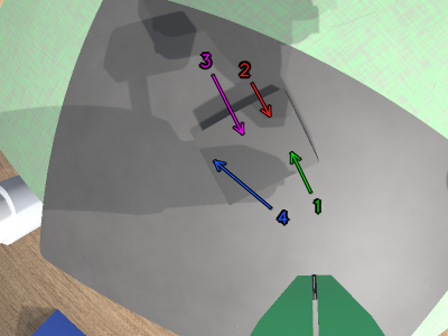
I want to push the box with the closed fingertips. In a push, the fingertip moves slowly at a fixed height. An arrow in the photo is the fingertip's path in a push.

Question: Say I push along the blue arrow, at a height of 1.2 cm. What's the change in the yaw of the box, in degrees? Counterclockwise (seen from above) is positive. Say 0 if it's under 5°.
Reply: -43
